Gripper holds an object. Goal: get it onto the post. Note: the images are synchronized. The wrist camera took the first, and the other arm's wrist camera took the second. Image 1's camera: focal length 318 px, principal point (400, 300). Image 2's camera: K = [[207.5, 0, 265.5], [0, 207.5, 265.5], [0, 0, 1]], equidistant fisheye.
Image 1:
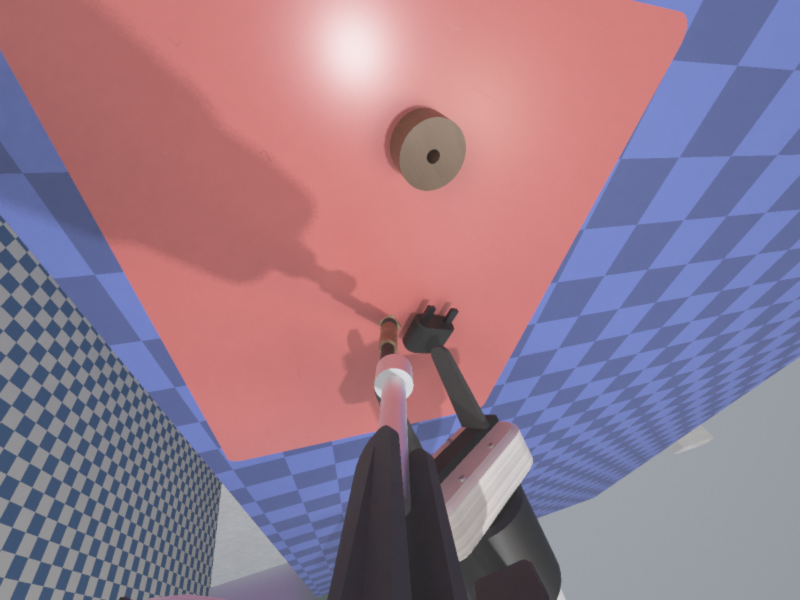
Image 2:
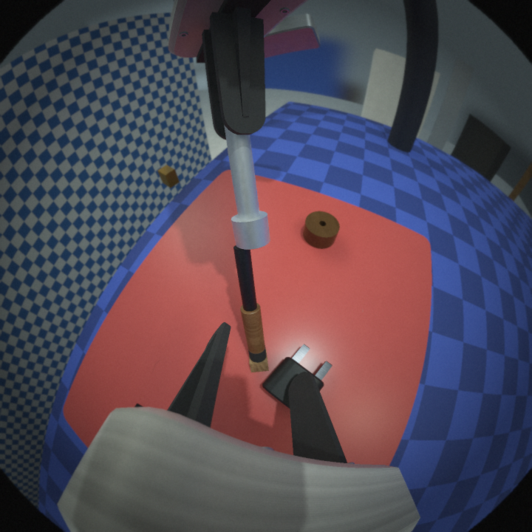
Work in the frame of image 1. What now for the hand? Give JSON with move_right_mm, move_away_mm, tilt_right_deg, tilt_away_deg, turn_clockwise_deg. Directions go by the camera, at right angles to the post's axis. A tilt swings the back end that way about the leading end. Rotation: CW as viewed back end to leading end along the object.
{"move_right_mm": -4.0, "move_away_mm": 5.5, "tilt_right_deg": 0, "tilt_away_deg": -4, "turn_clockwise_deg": 0}
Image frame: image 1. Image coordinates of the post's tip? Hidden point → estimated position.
(386, 378)
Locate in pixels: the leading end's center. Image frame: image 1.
(394, 369)
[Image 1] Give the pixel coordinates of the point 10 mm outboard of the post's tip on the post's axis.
(385, 387)
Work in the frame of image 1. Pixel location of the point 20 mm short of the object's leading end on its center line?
(393, 391)
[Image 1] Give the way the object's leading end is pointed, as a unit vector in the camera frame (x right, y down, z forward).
[-0.01, -0.30, 0.95]
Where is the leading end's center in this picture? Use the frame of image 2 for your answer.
(253, 242)
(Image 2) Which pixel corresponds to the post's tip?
(241, 246)
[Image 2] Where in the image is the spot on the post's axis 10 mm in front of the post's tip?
(239, 228)
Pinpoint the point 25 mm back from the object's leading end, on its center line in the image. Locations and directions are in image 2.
(246, 197)
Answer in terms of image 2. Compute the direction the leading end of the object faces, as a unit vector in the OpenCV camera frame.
[0.11, 0.86, 0.50]
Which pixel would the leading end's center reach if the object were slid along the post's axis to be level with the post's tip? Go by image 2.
(253, 243)
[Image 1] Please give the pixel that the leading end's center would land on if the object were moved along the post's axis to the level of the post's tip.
(394, 369)
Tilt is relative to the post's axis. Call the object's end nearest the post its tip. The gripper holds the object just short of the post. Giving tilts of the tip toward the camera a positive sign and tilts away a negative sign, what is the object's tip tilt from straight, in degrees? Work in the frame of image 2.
-3°
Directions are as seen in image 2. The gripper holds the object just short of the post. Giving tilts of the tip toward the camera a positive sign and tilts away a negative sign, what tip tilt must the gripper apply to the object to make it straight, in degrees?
+3°
